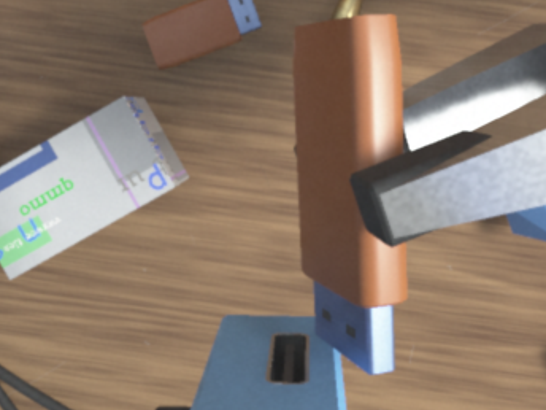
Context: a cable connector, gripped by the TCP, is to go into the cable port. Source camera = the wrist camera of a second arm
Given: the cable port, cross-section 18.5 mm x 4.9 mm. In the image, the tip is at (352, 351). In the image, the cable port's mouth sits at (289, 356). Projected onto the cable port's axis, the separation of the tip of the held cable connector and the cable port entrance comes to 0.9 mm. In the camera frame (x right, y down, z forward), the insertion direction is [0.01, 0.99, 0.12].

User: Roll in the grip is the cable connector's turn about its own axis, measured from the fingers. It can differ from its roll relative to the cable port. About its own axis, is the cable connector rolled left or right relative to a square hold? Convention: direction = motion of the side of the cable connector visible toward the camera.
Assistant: right
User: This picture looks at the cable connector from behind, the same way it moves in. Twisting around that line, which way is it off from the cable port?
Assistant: Counterclockwise.
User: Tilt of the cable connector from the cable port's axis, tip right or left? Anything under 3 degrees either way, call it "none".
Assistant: none
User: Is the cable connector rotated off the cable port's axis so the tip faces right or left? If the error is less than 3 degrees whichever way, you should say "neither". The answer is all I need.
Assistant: neither
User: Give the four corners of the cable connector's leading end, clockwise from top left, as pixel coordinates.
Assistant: (313, 334), (338, 330), (397, 371), (369, 376)
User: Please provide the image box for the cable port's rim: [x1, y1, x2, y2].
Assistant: [269, 334, 306, 383]
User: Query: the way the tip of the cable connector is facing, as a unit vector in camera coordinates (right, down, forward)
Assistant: [0.05, 0.99, 0.12]
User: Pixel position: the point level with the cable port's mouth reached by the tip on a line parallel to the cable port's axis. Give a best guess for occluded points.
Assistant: (352, 357)
